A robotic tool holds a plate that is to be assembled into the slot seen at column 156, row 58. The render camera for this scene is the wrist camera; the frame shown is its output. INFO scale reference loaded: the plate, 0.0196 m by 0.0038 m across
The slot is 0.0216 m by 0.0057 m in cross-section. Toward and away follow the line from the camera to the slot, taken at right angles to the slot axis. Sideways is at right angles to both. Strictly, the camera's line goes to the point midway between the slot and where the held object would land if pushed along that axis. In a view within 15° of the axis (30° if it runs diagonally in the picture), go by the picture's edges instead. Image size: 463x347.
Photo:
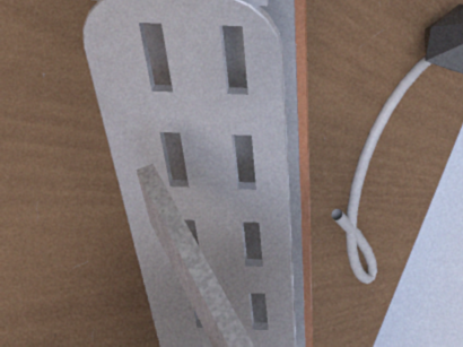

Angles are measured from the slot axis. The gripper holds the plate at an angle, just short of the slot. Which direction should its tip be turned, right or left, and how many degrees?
Right, 33 degrees
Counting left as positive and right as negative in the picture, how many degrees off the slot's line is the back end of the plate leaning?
-33°
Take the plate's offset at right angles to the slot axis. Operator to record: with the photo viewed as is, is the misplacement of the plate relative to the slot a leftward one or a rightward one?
Rightward
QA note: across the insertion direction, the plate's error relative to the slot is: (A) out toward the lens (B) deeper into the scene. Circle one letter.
B
